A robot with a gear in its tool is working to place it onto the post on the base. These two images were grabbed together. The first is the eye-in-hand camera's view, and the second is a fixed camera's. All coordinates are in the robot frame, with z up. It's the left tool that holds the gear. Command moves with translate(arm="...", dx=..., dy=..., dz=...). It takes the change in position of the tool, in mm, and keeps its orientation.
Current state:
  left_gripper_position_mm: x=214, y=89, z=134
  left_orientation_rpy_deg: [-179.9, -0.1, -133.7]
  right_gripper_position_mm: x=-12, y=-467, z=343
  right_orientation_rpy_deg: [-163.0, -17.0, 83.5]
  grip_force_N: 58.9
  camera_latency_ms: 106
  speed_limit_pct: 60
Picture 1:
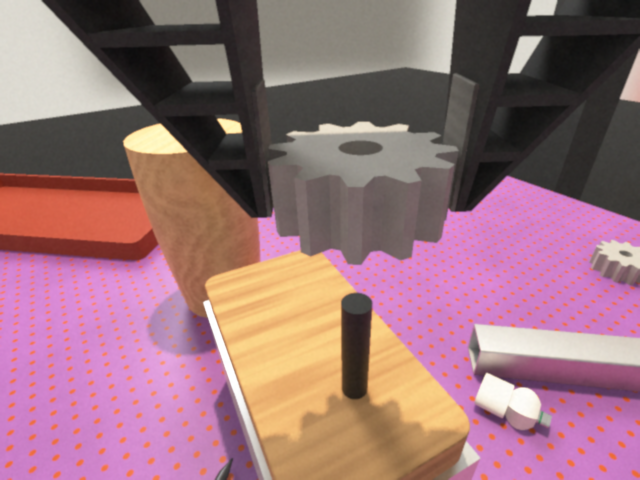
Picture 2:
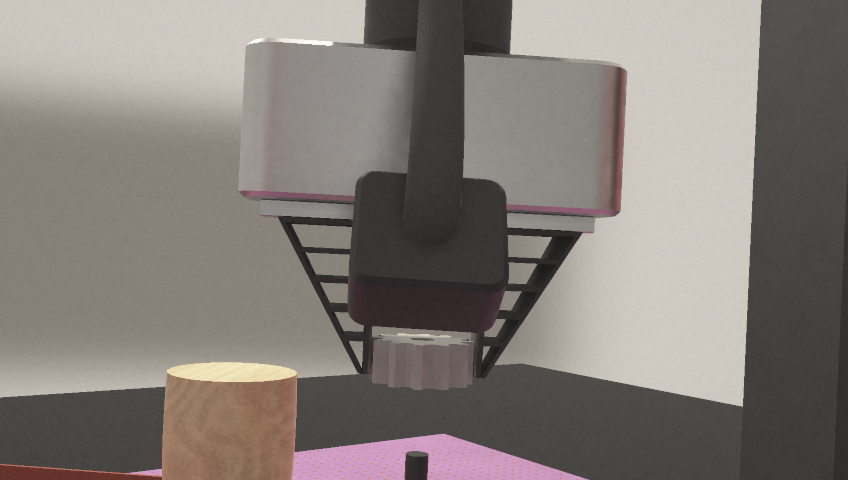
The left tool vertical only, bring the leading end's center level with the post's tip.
translate(arm="left", dx=0, dy=0, dz=-25)
